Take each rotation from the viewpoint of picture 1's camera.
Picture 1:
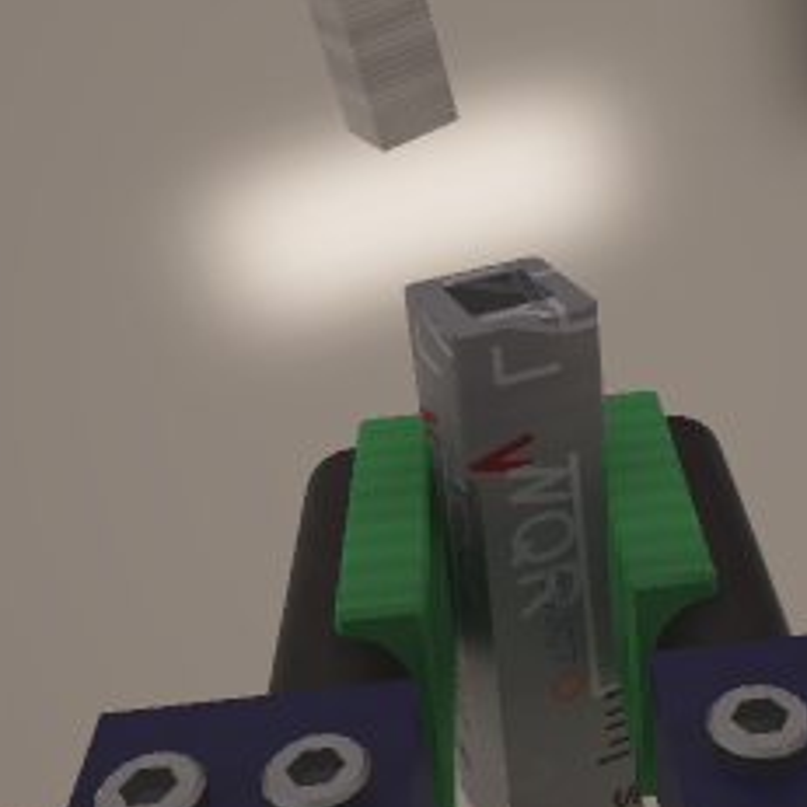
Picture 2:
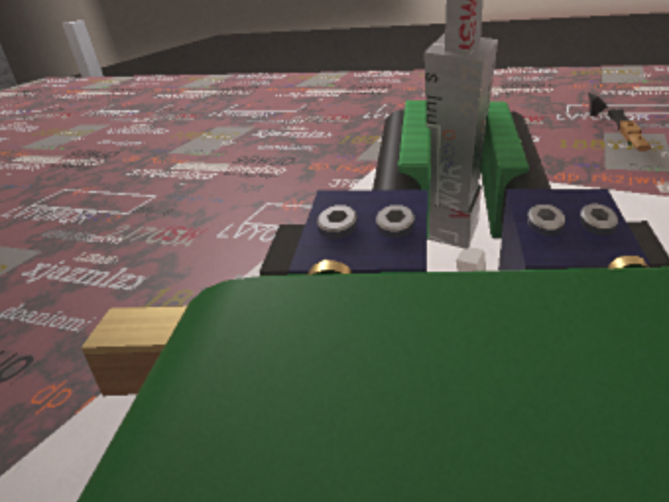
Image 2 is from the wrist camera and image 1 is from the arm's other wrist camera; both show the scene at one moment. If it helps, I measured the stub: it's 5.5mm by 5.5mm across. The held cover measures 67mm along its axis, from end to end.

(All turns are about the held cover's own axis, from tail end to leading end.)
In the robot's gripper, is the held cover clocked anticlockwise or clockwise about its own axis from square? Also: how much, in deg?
anticlockwise, 19 degrees
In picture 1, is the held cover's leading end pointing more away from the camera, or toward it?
toward
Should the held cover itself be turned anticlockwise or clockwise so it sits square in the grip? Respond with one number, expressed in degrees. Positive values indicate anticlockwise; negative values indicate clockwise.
-19
